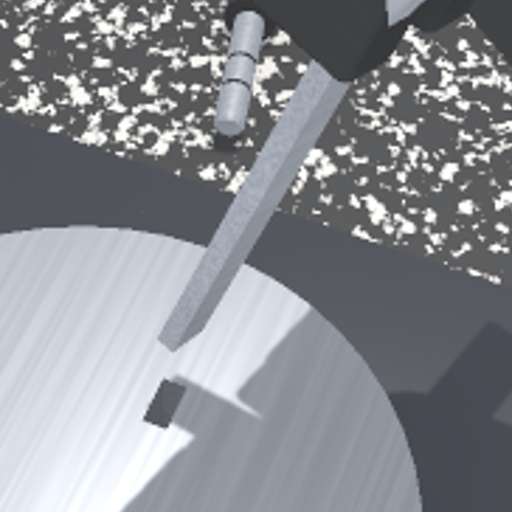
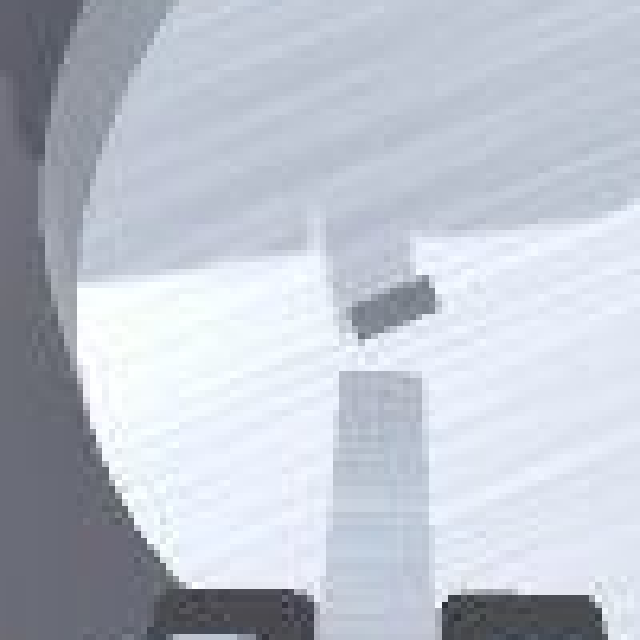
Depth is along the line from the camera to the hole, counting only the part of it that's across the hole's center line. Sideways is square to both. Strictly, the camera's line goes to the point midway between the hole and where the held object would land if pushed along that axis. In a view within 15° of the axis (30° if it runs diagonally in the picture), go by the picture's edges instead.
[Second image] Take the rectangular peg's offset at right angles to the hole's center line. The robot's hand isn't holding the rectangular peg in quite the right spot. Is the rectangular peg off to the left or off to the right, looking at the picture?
It's off to the left.
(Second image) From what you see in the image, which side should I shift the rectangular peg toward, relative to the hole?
The right
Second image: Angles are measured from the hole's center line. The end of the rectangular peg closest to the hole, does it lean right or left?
It leans right.
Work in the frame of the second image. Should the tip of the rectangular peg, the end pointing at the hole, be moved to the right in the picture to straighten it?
No
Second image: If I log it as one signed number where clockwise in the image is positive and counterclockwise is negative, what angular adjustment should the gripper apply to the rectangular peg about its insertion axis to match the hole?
-19°
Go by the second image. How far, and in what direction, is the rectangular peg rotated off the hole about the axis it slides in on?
19 degrees clockwise
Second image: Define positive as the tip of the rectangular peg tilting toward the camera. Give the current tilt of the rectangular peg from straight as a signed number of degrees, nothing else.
-18
